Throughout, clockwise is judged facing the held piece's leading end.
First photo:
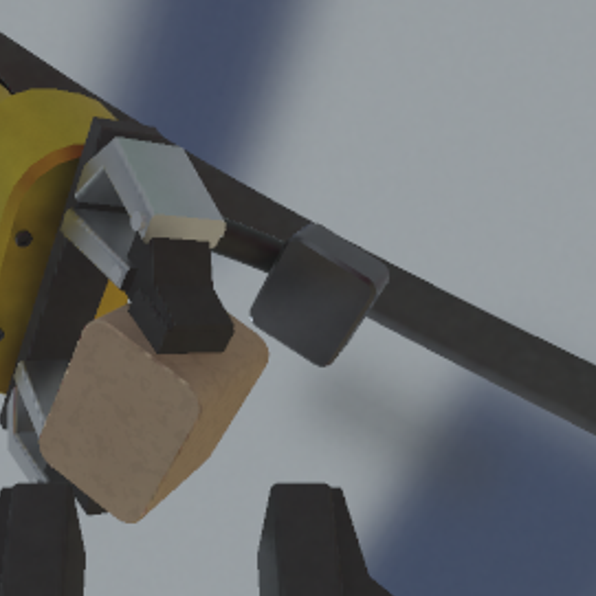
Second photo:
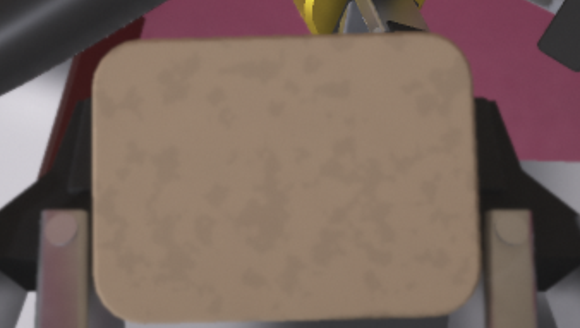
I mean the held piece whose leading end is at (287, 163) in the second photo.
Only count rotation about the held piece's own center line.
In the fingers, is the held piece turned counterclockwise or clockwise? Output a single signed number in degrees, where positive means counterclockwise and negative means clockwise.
-2

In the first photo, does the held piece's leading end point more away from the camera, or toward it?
Toward

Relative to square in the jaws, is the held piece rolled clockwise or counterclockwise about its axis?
Clockwise
